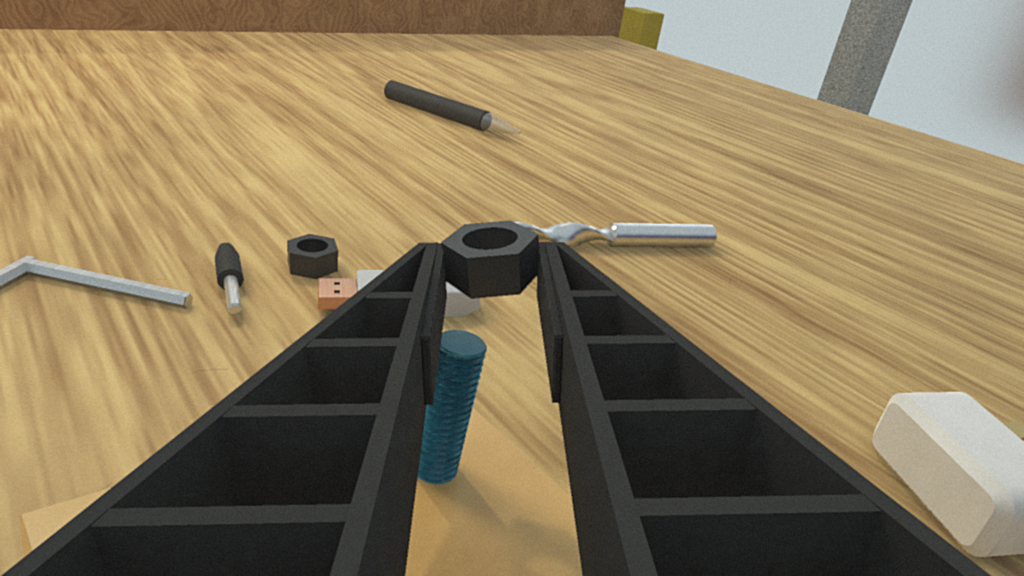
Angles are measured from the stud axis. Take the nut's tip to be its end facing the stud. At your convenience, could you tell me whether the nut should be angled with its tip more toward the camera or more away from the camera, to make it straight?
Toward
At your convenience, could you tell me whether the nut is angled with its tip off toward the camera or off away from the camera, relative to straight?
Away
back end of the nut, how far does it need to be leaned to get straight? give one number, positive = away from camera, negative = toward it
+3.6°
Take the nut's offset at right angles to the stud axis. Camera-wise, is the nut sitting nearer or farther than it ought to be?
farther
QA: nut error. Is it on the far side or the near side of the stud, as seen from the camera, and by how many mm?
Far side, 8 mm
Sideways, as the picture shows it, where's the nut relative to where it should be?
Too far right
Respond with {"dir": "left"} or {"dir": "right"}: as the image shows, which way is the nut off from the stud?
{"dir": "right"}
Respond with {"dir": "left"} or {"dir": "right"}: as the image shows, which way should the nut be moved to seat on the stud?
{"dir": "left"}
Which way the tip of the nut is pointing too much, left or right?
It points too much to the right.
